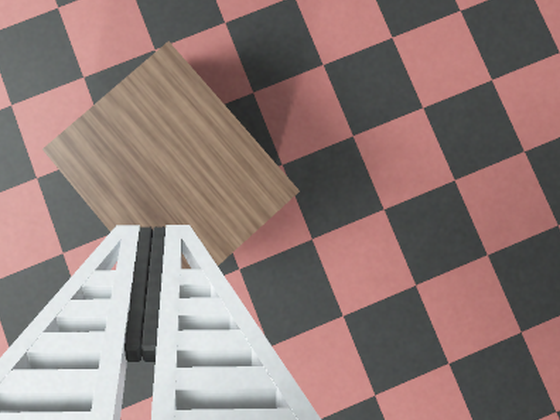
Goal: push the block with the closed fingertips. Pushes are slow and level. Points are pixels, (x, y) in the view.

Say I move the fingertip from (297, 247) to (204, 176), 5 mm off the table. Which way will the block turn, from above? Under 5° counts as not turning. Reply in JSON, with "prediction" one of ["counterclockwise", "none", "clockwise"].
{"prediction": "none"}
